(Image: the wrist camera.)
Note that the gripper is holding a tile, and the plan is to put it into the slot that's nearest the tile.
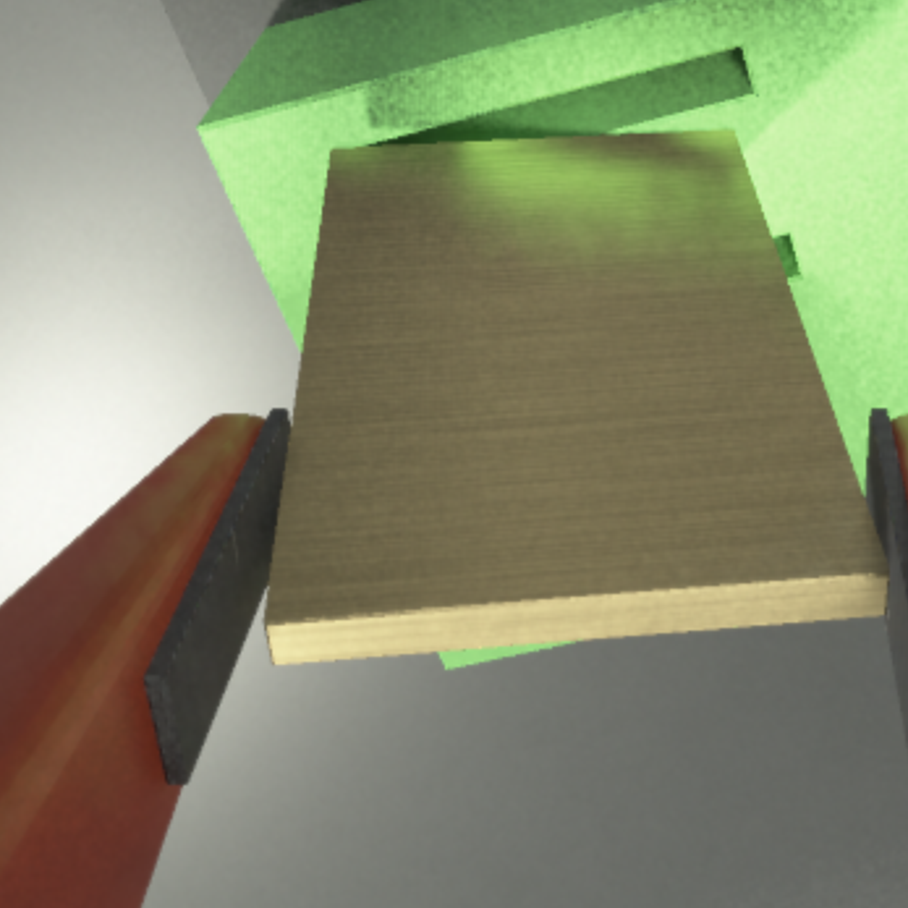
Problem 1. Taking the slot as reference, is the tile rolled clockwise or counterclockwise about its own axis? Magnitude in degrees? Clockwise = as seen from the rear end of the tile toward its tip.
Clockwise, 15°
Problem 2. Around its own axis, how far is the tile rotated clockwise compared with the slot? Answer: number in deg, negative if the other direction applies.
15
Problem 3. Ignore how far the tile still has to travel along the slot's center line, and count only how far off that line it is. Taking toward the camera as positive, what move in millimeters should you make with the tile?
2 mm
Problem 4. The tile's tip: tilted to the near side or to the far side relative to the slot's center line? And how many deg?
Near side, 1°
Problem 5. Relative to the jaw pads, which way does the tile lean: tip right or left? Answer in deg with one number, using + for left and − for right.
7
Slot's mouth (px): (549, 123)
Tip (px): (536, 154)
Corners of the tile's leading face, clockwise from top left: (330, 147), (733, 128), (733, 161), (335, 181)
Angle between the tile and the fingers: 9°
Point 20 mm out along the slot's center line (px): (531, 214)
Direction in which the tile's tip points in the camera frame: [-0.13, -0.57, 0.81]
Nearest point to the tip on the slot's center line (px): (547, 133)
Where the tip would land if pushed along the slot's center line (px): (537, 144)
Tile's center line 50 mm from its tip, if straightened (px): (476, 452)
